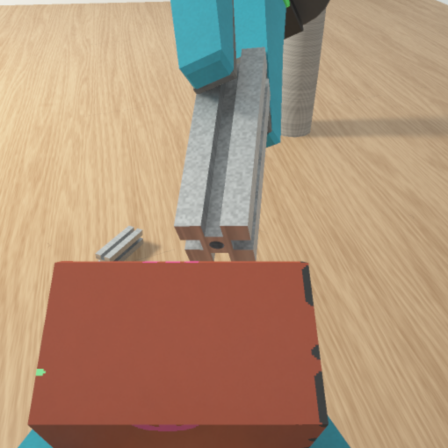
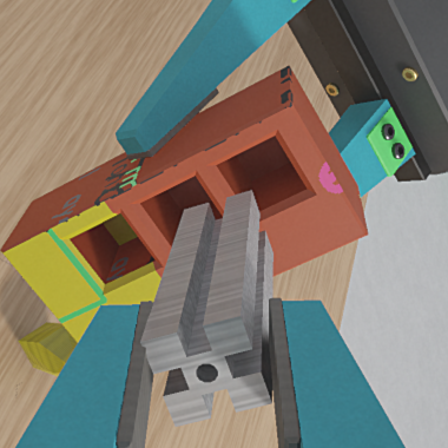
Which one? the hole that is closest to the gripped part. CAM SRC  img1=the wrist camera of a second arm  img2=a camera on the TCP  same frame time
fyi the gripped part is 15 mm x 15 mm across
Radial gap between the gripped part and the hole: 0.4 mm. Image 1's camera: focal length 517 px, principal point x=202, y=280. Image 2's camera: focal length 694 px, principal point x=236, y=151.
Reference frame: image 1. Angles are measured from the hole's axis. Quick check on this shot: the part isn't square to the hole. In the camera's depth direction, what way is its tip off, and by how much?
Away from the camera, 4.0°
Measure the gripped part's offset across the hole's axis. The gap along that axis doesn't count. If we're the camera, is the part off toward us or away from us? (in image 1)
away from us
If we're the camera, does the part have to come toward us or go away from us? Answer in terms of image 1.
toward us
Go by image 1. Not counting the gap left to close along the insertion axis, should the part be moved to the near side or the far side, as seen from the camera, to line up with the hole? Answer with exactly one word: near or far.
near
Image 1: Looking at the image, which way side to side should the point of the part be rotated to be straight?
Right
